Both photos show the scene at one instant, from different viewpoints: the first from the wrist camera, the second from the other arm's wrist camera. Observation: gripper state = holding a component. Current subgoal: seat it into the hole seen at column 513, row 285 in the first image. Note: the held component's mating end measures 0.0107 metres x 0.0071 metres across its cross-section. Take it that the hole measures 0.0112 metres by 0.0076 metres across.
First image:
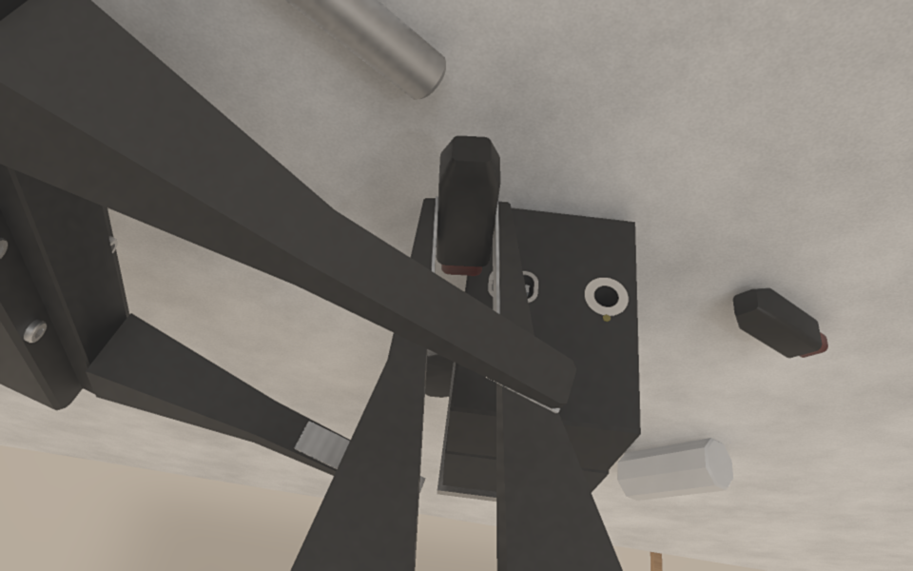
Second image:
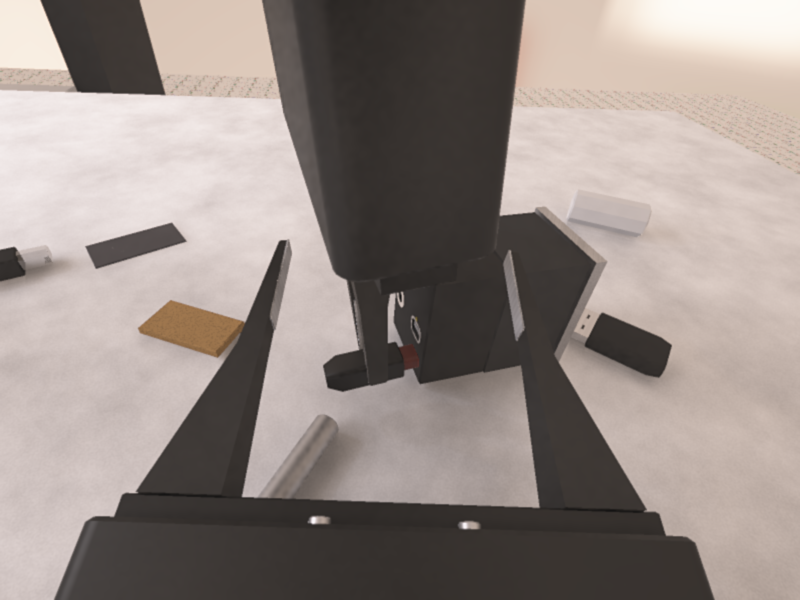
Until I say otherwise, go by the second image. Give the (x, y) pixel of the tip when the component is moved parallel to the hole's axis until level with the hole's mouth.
(425, 353)

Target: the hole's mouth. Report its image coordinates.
(415, 329)

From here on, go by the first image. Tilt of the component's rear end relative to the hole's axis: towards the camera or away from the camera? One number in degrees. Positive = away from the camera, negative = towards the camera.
5

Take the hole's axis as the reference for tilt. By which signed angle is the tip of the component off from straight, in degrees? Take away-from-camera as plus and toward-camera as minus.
-5°

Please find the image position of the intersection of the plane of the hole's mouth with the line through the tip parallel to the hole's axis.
(460, 274)

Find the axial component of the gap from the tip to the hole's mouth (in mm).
4.8

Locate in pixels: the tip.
(461, 264)

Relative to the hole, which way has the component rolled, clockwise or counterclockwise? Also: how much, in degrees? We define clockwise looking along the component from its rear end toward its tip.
5° counterclockwise

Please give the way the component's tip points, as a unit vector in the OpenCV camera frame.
[-0.05, 0.57, 0.82]

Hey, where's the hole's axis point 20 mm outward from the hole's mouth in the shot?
(522, 243)

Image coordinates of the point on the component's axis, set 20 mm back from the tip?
(466, 214)

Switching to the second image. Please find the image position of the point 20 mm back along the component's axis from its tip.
(372, 365)

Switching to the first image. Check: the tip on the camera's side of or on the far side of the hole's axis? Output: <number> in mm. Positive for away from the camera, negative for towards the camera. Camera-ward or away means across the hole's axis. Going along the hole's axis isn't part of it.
1.2

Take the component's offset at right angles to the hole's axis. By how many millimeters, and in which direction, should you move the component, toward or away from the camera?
1.2 mm toward the camera

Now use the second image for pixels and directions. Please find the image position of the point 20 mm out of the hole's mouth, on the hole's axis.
(374, 336)

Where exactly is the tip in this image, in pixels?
(415, 355)

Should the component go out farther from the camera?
Yes

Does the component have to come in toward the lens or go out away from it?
out
